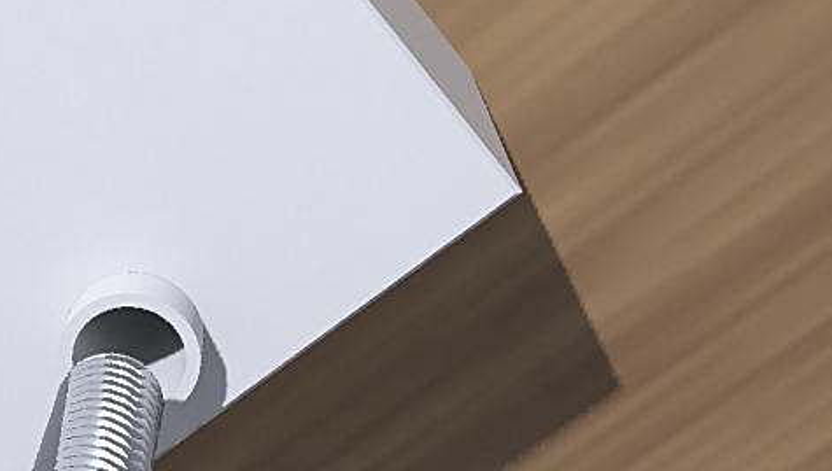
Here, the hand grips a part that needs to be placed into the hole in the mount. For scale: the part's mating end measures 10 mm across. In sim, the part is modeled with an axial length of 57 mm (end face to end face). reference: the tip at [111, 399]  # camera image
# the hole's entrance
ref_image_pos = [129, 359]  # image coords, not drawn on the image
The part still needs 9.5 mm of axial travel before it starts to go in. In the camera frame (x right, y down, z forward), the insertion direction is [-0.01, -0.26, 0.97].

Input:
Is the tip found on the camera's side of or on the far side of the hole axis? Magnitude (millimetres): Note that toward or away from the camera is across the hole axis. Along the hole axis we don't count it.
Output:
camera's side, 0.4 mm

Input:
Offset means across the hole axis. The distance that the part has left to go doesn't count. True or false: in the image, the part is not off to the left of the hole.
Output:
False

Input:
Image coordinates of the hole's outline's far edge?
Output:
[117, 409]

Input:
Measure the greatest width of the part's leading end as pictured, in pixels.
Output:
104 px

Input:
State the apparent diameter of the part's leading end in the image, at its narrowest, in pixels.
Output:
93 px

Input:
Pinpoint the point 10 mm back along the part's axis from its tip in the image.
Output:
[97, 454]

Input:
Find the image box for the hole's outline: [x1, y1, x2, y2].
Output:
[72, 306, 186, 410]

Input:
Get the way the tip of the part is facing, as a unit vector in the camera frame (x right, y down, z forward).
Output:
[0.00, -0.25, 0.97]

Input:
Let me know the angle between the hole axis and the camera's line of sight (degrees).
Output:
26.7°

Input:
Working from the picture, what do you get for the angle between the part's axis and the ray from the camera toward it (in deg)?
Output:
28.1°

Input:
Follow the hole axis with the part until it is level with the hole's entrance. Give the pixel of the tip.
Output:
[122, 353]

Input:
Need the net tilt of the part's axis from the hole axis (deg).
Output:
0.5°
